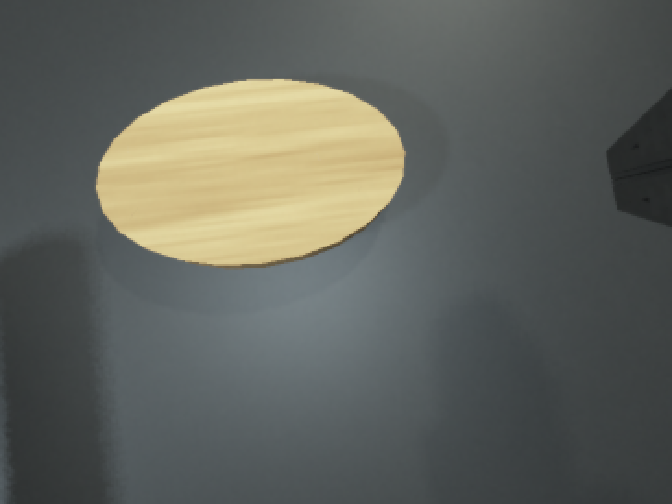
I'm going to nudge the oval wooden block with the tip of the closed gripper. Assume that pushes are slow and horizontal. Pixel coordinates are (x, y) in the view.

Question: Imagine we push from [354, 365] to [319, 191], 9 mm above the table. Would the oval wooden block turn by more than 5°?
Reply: Yes
